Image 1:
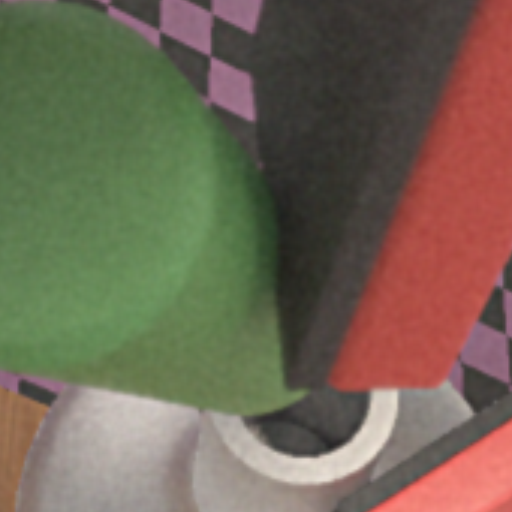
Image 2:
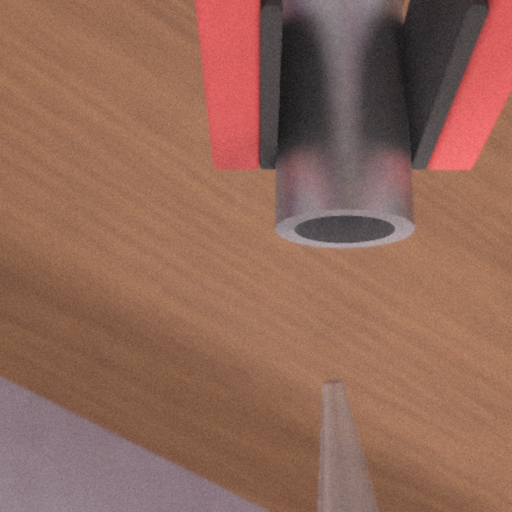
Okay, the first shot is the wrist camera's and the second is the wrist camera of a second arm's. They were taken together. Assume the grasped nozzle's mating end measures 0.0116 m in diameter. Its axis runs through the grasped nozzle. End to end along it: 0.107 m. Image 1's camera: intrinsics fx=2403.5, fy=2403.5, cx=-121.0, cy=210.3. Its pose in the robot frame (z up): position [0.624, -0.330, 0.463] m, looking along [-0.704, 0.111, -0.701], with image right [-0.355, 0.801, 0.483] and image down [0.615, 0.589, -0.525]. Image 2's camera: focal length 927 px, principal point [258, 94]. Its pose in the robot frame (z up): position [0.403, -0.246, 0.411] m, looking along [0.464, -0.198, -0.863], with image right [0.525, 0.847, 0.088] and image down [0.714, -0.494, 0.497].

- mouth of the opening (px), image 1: [302, 392]
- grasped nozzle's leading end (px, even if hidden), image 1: [281, 333]
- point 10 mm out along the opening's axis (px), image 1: [312, 357]
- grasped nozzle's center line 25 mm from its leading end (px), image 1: [249, 314]
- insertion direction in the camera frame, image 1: [0.08, 0.37, 0.93]
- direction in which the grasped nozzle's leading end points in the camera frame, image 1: [0.25, 0.10, 0.96]
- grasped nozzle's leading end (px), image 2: [333, 381]
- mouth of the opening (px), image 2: [344, 230]
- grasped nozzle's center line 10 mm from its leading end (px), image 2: [343, 471]
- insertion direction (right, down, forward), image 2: [0.02, -0.91, 0.41]
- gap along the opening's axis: 17 mm
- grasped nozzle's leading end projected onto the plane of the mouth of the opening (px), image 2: [330, 236]
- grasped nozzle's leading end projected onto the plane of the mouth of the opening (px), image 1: [266, 396]
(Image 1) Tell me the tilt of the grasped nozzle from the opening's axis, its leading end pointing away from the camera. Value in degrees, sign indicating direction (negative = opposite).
18
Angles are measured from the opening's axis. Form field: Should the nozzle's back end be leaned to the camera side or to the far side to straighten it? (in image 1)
The back end should be leaned 18° to the far side.
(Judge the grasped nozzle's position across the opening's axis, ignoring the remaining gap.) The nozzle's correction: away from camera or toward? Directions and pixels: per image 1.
Away from the camera.
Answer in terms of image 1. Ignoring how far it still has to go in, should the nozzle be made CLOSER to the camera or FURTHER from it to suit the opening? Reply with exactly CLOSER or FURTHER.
FURTHER
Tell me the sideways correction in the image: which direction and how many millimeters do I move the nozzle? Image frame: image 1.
Right, 3 mm
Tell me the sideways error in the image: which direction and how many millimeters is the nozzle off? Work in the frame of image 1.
Left, 3 mm
